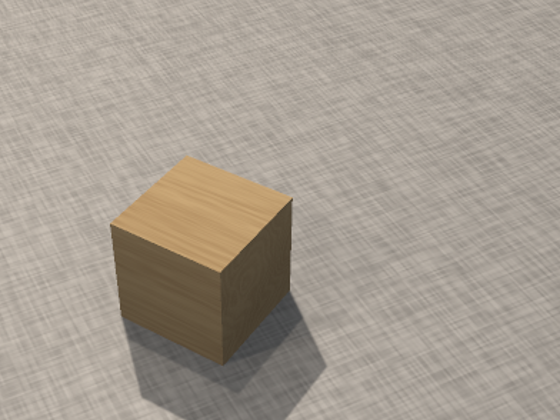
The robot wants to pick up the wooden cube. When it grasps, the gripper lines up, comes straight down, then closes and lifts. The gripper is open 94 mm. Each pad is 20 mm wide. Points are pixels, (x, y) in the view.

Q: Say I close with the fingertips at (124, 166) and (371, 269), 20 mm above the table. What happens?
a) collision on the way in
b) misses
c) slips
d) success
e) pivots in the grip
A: d
